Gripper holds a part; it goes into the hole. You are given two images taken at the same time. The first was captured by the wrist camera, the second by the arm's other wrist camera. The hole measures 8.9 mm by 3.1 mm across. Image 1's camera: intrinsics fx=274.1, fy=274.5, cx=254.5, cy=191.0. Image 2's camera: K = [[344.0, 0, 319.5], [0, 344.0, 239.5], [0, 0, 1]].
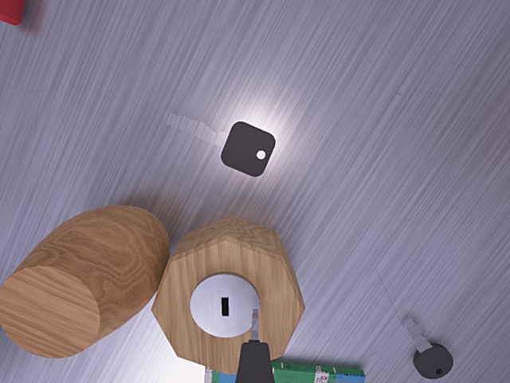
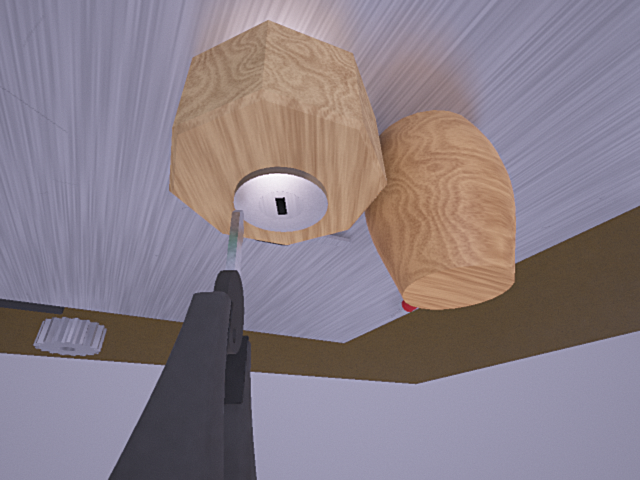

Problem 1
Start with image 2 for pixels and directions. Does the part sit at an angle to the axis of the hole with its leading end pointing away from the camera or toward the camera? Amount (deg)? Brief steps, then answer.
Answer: Leading end at (239, 212)
20 mm back along its center line: (233, 270)
If it were straight, that would be at (232, 270)
The difference has a component of 0.7 px toward the camera
At about 1.64 px/mm, that's 0.7 / 1.64 = 0.4 mm
Its back end leans asin(0.4 / 20) = 1° that way, so its leading end points away from the camera
Answer: Away, 1°

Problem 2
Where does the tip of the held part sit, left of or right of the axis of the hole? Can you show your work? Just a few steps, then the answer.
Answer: Leading end at (239, 212), hole at (281, 206)
Gap along the axis ≈ 2.4 mm
Pushed straight in, it lands at (240, 206)
Its miss has a component of 41.0 px left
Scale that way ≈ 3.27 px/mm
Offset = 41.0 / 3.27 = 12.5 mm
Answer: Left

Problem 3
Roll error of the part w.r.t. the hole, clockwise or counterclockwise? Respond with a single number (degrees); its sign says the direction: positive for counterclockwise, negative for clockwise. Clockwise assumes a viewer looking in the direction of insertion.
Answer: -1
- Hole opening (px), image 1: (225, 306)
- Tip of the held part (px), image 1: (255, 311)
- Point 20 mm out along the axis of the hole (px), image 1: (218, 341)
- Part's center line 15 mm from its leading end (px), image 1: (254, 338)
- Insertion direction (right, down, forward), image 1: [0.00, -0.19, 0.98]
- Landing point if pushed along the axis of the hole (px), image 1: (255, 307)
